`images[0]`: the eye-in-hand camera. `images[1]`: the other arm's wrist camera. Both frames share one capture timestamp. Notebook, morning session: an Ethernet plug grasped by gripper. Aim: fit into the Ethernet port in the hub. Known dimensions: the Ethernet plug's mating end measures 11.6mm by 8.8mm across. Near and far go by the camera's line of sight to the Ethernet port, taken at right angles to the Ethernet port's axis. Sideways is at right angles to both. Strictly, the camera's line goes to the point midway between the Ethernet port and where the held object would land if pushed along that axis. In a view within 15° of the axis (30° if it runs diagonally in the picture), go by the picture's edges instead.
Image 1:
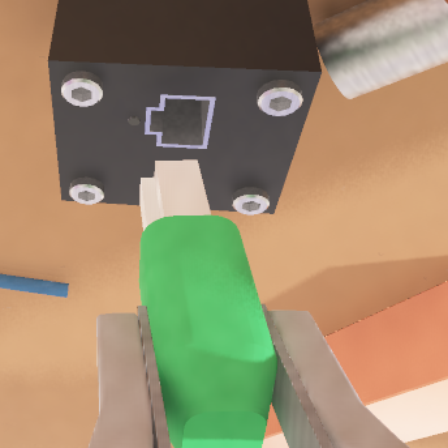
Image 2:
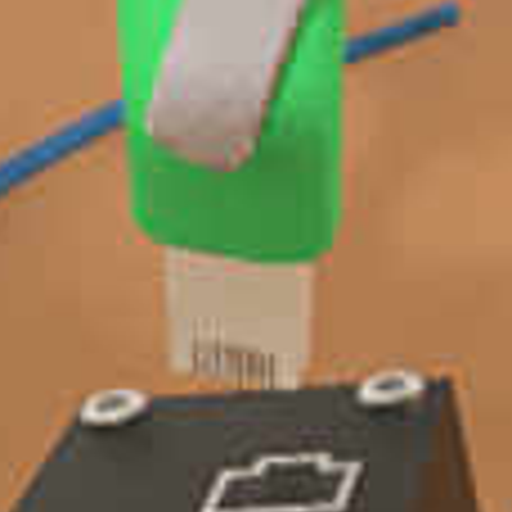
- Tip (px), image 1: (174,187)
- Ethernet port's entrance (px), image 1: (184,122)
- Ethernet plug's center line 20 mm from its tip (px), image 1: (192,284)
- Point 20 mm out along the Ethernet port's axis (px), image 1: (186,223)
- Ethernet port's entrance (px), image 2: (281,490)
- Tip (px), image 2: (242,362)
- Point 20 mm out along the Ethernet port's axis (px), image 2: (226,301)
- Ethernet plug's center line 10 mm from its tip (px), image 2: (240,270)
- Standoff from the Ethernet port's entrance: 13 mm
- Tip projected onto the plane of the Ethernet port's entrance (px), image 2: (276,481)
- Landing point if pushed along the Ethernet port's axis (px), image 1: (174,125)
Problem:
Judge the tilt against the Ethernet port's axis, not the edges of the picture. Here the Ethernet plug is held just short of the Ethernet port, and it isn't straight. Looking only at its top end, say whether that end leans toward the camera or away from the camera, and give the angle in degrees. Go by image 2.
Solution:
Toward the camera, 11°
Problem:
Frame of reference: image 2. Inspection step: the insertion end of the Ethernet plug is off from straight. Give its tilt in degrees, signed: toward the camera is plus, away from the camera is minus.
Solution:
-11°
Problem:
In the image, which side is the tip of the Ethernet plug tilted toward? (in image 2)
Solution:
Left
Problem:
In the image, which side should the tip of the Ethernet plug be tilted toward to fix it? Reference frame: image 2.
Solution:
Right
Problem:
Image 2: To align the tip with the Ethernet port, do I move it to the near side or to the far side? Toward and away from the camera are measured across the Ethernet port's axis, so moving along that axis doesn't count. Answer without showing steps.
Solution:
Near side
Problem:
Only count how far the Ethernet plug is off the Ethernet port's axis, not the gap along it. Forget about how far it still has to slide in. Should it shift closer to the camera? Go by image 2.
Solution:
Yes
